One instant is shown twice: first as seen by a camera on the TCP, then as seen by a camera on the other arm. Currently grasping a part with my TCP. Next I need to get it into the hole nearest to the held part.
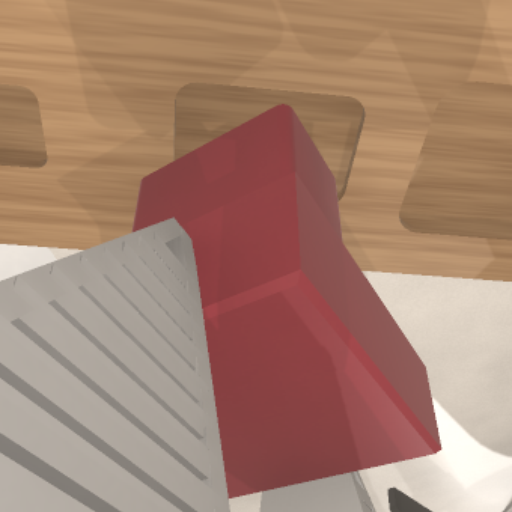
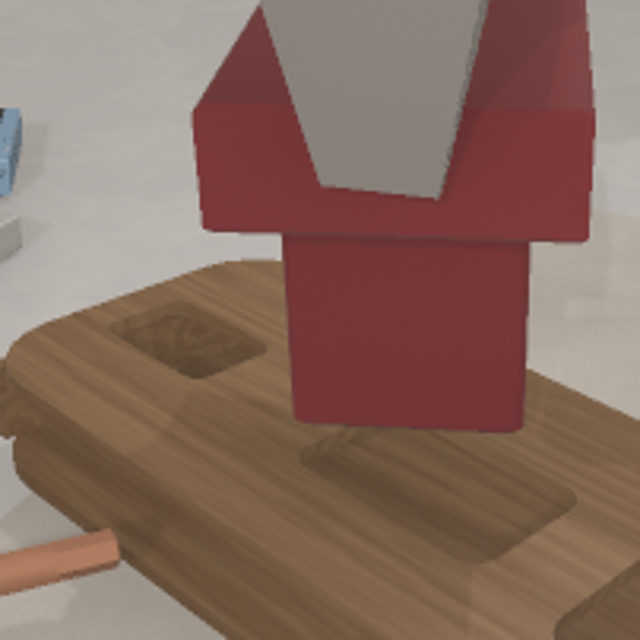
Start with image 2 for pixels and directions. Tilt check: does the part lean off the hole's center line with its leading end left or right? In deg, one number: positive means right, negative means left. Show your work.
Leading end at (412, 391)
30 mm back along its center line: (410, 224)
If it were straight, that would be at (424, 218)
The difference has a component of 13.3 px left
At about 6.63 px/mm, that's 13.3 / 6.63 = 2.0 mm
Its rear end leans asin(2.0 / 30) = 4° that way, so its leading end points right
Answer: +4
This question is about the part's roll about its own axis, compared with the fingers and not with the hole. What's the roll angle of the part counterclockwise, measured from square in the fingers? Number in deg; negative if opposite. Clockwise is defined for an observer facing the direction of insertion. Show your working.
Across its leading end, its midline runs from (310, 387) to (517, 396)
Square in the fingers, that would run from (311, 383) to (517, 399)
So it's rolled about 3° counterclockwise
Answer: +3
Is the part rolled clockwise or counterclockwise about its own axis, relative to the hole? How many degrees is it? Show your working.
Across its leading end, its midline runs from (310, 387) to (517, 396)
Matched to the hole, that would run from (339, 354) to (493, 432)
So it's rolled about 37° counterclockwise
Answer: counterclockwise, 37 degrees
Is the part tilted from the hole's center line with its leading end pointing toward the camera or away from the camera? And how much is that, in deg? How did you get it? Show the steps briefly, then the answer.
If it were straight, the part would be seen about 60° from end-on
It's seen about 56° from end-on
Its rear end leans 60 - 56 = 4° toward the camera, so its leading end points away from the camera
Answer: away, 4 degrees
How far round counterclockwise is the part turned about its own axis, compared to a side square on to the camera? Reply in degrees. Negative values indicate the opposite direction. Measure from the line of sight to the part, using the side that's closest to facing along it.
-6
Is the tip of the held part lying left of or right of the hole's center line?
left
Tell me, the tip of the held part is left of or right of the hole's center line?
left
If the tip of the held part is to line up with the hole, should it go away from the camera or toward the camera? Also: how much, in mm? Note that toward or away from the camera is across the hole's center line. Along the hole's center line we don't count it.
toward, 4.1 mm
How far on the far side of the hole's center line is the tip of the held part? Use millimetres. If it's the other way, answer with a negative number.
+4.1
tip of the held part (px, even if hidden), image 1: (237, 179)
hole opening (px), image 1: (265, 149)
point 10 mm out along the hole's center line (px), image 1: (266, 174)
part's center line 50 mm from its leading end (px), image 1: (231, 381)
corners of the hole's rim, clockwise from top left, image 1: (174, 80), (370, 98), (340, 208), (173, 194)
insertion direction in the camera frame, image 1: [0.01, -0.75, 0.66]
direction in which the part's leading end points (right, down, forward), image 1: [0.02, -0.81, 0.58]
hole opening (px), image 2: (435, 476)
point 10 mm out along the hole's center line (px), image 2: (439, 423)
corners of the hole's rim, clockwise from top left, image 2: (286, 456), (401, 399), (589, 497), (477, 571)
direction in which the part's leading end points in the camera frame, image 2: [0.03, 0.88, 0.48]
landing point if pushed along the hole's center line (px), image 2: (408, 460)
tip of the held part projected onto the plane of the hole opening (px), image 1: (237, 146)
